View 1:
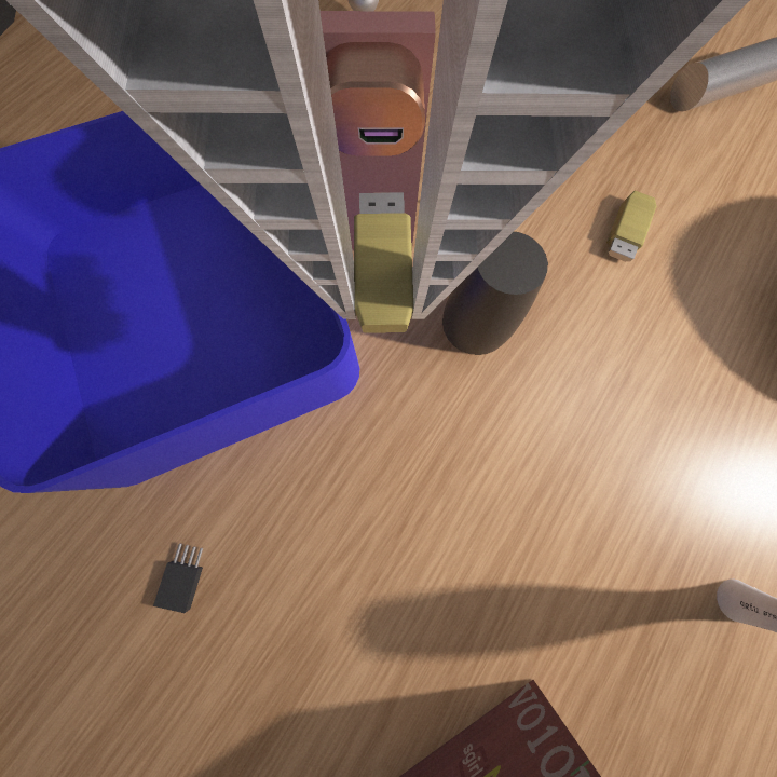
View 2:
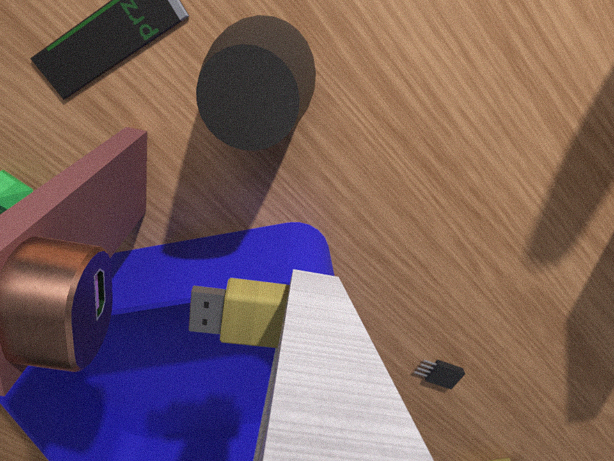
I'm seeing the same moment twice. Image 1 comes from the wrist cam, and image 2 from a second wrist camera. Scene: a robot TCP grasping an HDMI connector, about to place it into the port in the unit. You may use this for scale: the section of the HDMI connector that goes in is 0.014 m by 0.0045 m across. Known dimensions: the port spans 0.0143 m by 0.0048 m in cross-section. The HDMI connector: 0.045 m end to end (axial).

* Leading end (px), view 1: (381, 197)
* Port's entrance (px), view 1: (381, 135)
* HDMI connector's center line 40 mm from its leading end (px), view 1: (384, 314)
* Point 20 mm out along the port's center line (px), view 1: (381, 185)
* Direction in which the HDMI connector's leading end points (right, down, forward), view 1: [-0.03, -0.98, 0.17]
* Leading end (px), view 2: (191, 306)
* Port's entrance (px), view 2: (100, 292)
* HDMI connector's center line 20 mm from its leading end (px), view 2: (263, 314)
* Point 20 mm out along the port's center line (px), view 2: (174, 304)
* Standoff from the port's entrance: 25 mm
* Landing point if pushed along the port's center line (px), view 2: (100, 292)
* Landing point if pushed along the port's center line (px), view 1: (381, 136)
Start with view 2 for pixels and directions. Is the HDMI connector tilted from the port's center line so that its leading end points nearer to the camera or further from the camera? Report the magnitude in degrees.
Nearer, 2°
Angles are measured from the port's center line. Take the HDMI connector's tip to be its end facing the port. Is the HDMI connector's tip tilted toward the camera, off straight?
Yes.
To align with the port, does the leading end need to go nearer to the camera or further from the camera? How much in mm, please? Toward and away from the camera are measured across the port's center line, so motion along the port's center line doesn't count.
0 mm
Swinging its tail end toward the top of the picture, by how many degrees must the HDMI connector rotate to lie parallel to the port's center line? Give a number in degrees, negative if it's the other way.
-3
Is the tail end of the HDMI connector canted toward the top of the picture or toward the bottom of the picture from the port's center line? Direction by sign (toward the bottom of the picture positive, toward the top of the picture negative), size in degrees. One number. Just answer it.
-3
